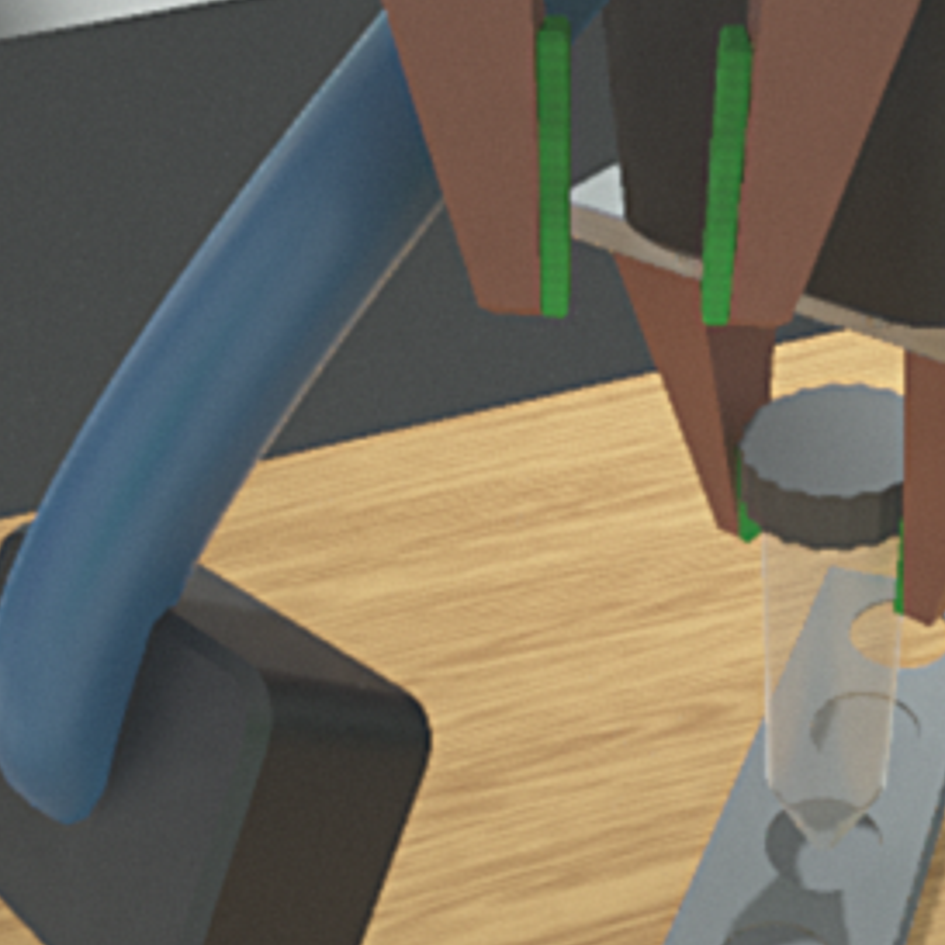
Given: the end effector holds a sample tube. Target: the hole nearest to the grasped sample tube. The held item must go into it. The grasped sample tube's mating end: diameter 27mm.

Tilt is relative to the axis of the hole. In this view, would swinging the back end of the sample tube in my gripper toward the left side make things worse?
Yes
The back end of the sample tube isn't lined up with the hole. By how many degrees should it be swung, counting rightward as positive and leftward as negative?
+1.6°
